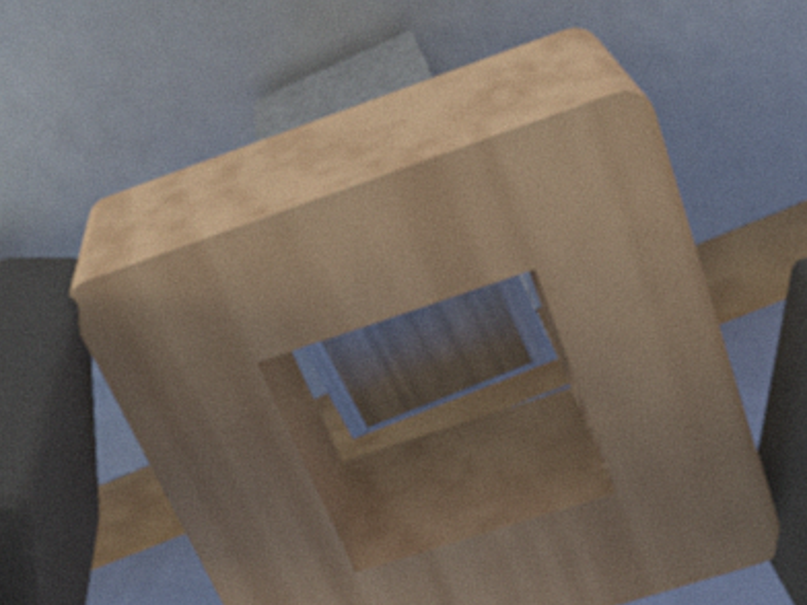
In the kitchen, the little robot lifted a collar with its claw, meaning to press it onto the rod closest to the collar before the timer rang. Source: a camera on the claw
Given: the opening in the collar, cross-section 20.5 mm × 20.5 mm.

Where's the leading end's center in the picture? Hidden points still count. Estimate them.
(416, 330)
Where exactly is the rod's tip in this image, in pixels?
(414, 326)
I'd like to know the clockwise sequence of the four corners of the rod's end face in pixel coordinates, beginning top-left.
(292, 289), (464, 217), (532, 362), (367, 428)
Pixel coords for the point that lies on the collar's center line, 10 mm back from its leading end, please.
(434, 405)
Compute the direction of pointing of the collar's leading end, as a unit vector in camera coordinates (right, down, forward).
[0.00, -0.36, 0.93]
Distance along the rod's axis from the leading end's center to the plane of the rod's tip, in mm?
0.4 mm
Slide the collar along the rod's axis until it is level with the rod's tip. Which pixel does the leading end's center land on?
(415, 327)
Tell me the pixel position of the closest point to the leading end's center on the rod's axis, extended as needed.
(414, 329)
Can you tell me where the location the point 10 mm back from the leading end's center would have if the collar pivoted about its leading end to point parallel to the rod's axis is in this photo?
(434, 404)
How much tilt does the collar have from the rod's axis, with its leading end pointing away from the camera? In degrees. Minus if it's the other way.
0
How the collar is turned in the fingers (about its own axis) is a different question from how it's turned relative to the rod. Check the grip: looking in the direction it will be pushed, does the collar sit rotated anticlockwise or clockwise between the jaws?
It sits rotated anticlockwise between the jaws.
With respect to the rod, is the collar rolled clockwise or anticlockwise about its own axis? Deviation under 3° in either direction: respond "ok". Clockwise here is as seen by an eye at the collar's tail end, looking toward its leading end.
Clockwise
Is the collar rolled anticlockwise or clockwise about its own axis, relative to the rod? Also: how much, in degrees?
Clockwise, 4°
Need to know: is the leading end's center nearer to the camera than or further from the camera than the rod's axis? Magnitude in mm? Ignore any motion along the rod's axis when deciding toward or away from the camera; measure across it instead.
Further, 0.1 mm
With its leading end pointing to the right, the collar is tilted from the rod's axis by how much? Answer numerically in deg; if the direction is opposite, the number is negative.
0
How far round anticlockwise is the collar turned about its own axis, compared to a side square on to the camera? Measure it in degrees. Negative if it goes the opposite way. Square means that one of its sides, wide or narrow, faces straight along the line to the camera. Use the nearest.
7
